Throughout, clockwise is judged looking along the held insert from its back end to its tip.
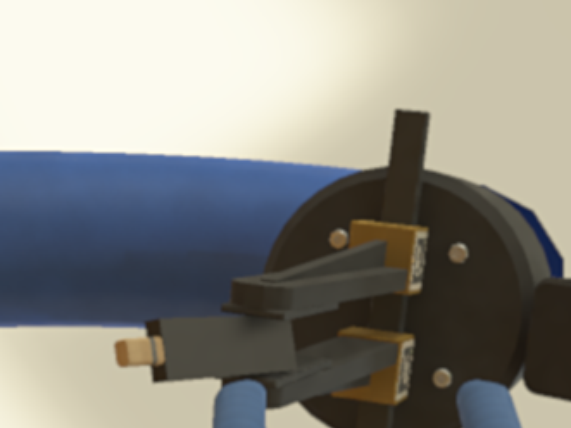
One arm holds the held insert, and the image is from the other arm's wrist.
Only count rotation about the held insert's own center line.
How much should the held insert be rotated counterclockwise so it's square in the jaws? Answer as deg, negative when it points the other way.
17
